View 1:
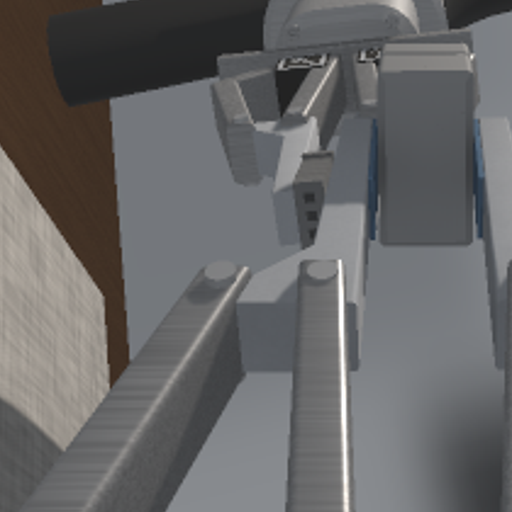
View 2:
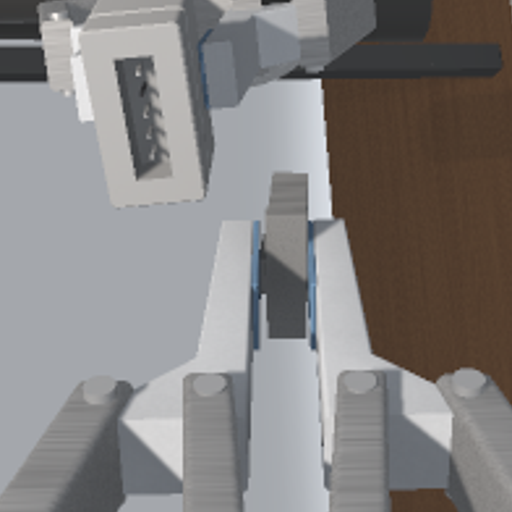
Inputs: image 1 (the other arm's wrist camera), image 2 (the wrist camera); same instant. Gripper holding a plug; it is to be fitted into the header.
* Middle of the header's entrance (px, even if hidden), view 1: [425, 123]
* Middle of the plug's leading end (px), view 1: [314, 233]
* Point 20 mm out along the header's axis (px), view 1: [425, 97]
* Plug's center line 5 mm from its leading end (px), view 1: [317, 224]
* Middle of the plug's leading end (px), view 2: [291, 228]
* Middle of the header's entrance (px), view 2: [144, 119]
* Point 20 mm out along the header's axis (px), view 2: [128, 168]
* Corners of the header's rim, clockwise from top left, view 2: [113, 59], [152, 55], [173, 177], [136, 180]
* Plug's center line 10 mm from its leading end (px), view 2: [288, 255]
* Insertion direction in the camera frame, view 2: [-0.01, -0.42, 0.91]
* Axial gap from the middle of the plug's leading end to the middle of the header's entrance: 0.3 mm
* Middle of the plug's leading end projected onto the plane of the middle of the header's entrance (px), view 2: [291, 227]
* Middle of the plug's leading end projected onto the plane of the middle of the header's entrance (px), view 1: [314, 234]

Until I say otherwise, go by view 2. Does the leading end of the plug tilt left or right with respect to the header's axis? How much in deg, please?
2 degrees right

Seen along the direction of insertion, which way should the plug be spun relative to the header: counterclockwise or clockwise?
It should be spun counterclockwise.

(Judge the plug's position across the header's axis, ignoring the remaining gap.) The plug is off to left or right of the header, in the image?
Right

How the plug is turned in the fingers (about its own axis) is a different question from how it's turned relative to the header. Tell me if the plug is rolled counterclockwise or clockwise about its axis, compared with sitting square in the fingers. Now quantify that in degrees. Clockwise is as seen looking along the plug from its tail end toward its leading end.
0 degrees

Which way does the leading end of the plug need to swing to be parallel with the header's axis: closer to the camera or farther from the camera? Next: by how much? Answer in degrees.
1 degree farther

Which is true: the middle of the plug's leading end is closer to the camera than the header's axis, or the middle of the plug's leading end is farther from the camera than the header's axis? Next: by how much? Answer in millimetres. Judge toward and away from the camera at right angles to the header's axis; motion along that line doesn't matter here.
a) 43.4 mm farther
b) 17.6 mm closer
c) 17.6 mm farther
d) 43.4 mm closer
c

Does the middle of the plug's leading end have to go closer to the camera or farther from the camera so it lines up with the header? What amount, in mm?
17.6 mm closer
